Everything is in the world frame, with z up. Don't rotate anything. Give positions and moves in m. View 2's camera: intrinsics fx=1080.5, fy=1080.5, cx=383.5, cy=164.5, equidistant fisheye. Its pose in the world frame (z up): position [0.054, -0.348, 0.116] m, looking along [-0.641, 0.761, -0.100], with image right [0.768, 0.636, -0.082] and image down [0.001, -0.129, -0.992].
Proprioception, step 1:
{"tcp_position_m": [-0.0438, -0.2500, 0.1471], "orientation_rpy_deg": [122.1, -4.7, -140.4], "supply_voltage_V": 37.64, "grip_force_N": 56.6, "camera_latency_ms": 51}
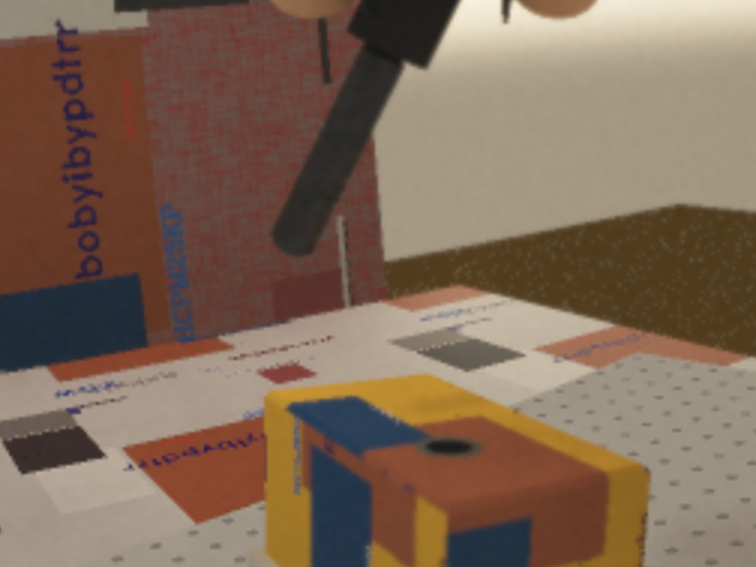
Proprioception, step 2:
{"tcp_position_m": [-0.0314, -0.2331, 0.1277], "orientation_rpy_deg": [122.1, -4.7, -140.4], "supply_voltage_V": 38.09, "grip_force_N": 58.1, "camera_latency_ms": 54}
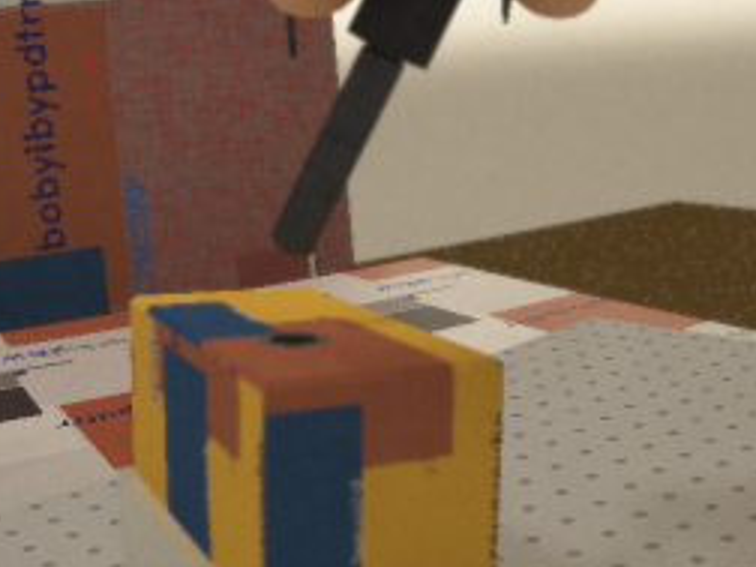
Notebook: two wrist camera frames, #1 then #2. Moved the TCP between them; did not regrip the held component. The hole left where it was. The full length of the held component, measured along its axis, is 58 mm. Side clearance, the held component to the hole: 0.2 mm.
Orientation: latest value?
[122.1, -4.7, -140.4]
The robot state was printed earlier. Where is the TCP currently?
[-0.0314, -0.2331, 0.1277]
